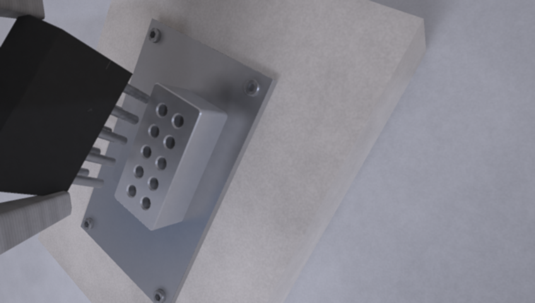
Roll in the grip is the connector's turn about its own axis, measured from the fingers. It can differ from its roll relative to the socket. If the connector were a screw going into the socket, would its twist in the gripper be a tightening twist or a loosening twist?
It would be a tightening twist of 23.9 degrees.

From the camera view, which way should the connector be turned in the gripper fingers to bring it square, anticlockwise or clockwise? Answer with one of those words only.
anticlockwise

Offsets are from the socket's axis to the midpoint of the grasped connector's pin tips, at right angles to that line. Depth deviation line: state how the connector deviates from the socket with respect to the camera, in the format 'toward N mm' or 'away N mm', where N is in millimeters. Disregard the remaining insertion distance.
away 10.9 mm

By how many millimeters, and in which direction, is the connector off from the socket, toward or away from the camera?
10.9 mm away from the camera

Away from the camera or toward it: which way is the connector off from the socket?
away

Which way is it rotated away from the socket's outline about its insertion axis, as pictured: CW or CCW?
CCW

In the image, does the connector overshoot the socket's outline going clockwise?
No.

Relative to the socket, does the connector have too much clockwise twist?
No.

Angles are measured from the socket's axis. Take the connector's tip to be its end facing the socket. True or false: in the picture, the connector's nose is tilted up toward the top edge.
False

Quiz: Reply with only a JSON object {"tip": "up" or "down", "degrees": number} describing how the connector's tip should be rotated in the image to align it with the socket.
{"tip": "up", "degrees": 14.1}

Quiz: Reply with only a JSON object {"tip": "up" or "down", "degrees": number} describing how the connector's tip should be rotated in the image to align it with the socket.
{"tip": "up", "degrees": 14.1}

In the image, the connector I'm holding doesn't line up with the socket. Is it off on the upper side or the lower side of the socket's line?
upper

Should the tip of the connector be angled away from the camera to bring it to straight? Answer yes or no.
no

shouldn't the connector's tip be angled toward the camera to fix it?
yes
